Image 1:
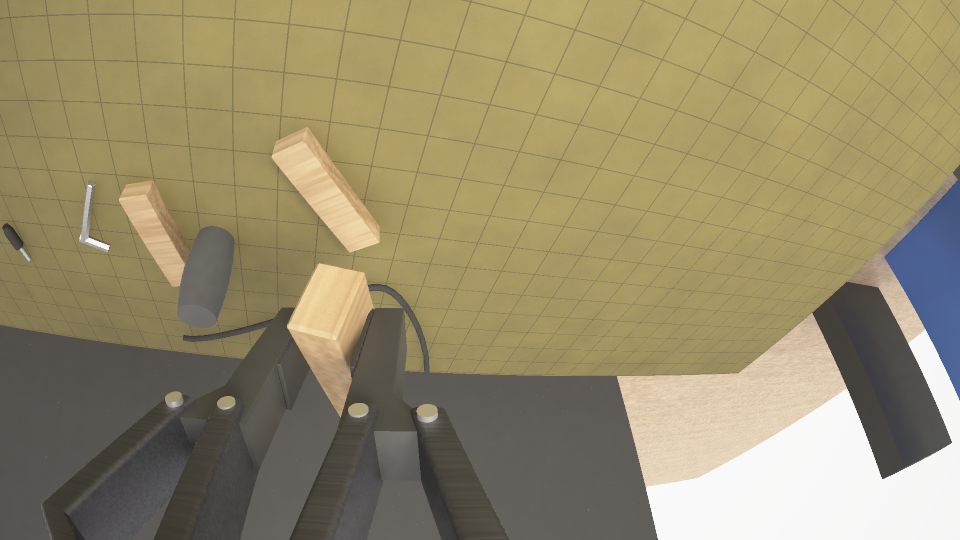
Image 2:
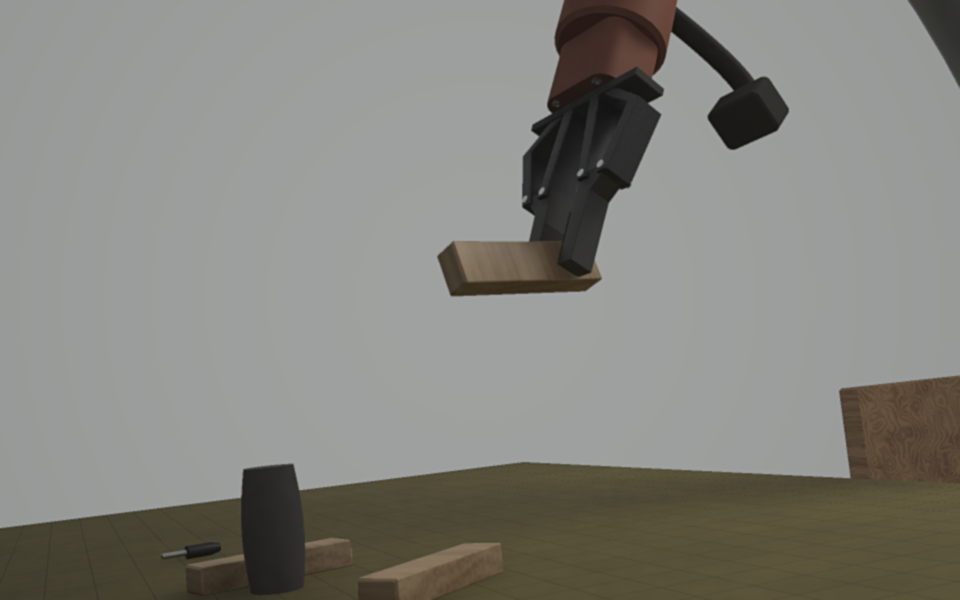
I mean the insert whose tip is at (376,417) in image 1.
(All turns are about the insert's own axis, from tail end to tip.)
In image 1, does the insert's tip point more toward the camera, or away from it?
away
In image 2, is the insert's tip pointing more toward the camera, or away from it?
toward
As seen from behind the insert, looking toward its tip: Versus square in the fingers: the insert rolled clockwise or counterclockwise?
clockwise
